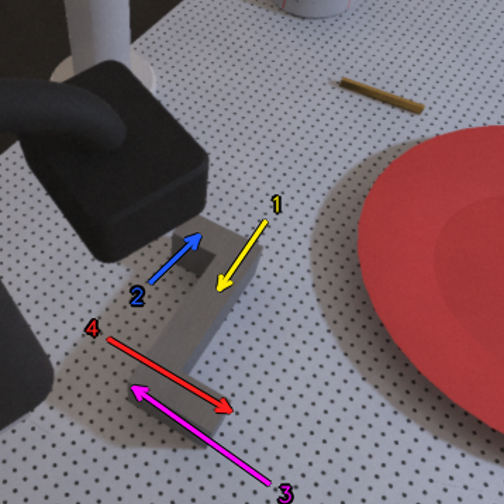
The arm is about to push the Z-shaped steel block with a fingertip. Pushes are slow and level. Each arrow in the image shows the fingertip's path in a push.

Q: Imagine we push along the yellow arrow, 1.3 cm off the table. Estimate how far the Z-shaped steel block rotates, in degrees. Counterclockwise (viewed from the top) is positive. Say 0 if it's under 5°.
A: 0
